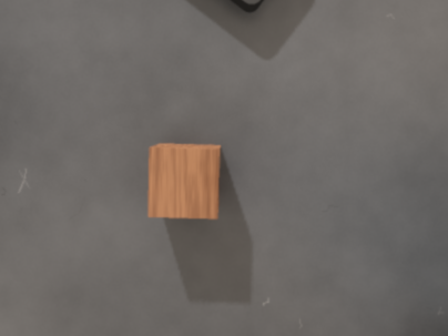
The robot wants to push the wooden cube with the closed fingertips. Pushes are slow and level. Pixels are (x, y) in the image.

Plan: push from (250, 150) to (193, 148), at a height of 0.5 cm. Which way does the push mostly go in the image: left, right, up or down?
left

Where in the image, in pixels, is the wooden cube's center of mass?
(186, 178)

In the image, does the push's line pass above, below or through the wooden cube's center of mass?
Above it

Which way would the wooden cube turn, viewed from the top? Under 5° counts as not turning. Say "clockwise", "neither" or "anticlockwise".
anticlockwise
